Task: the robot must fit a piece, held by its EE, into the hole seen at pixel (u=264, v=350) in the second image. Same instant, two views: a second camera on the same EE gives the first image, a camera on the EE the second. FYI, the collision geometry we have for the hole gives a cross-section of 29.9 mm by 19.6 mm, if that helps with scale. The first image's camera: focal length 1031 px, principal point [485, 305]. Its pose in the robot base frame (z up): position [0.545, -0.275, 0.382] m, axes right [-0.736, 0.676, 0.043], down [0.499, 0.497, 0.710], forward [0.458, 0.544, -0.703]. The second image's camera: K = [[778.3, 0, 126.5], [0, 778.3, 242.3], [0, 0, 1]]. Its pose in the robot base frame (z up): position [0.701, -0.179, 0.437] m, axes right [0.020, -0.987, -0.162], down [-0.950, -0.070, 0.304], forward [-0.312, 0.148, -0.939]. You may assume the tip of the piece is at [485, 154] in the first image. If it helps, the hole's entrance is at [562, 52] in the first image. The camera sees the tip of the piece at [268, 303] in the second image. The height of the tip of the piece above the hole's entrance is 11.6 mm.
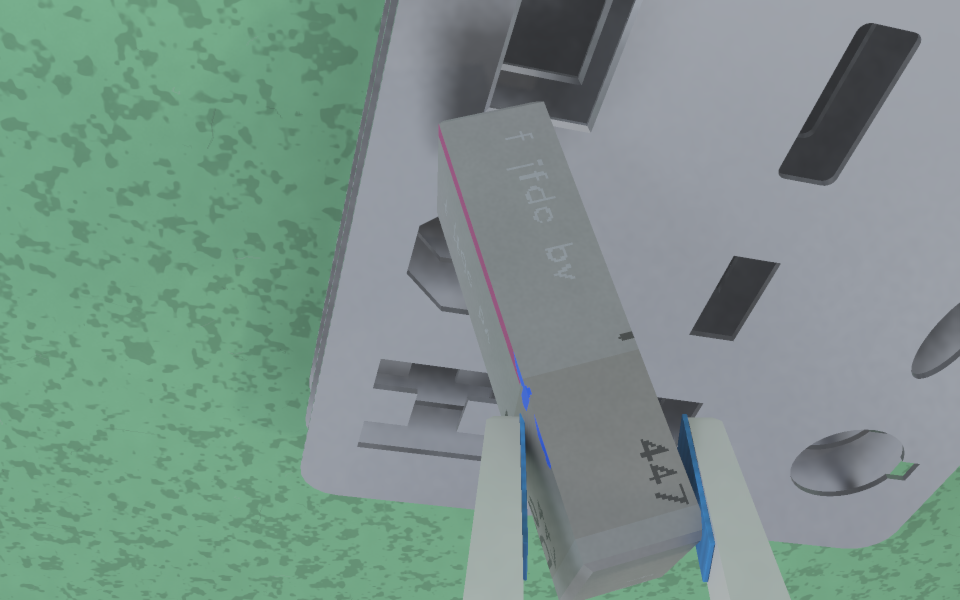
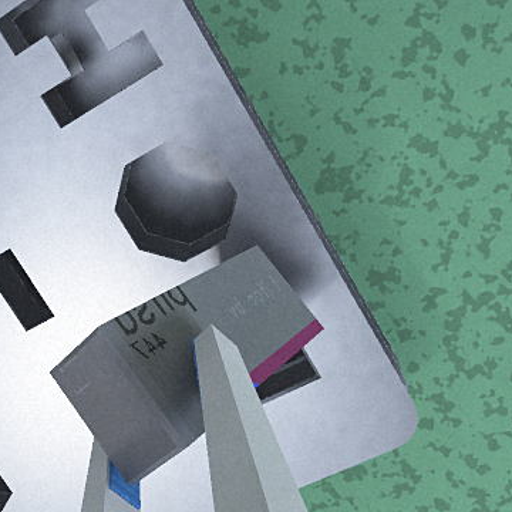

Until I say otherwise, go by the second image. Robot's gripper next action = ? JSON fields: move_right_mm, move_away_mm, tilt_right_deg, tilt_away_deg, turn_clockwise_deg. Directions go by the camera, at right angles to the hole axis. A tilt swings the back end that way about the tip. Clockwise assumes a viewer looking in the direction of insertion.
{"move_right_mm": -1.4, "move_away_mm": 20.0, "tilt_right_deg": 24, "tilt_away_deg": 5, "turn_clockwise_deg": 14}
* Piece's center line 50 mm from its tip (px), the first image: [571, 404]
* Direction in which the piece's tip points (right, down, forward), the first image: [-0.28, -0.87, 0.40]
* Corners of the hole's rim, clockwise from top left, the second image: [211, 324], [269, 295], [317, 376], [260, 402]
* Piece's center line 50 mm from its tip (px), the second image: [181, 362]
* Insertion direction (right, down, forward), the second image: [0.16, -0.30, 0.94]
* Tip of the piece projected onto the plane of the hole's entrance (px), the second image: [268, 288]
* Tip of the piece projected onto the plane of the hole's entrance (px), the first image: [482, 117]
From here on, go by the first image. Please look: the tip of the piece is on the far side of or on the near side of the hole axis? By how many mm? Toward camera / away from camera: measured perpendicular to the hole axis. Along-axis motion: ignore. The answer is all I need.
Far side, 12 mm
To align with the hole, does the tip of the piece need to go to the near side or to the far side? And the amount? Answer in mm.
Near side, 12 mm
